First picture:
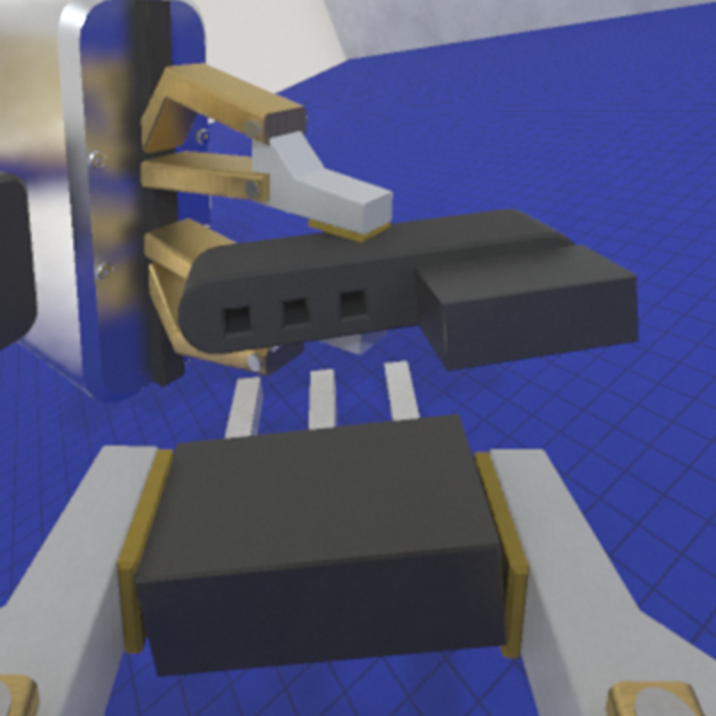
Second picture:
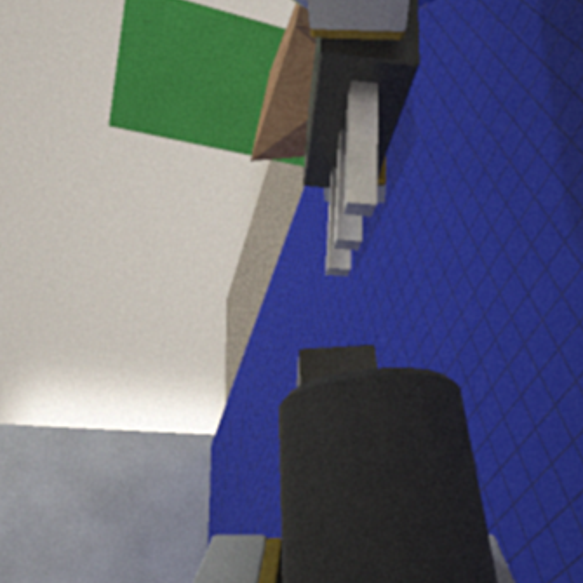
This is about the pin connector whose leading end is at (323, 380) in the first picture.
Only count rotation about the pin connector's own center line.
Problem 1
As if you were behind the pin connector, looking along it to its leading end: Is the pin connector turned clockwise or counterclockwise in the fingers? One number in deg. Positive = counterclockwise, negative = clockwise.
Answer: +7
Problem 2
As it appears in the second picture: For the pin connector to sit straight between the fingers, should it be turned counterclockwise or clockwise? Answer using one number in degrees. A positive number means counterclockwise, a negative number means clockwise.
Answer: +7
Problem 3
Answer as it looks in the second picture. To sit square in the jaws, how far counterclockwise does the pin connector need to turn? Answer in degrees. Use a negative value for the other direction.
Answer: +7
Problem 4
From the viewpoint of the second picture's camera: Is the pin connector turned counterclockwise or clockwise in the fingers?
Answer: Clockwise
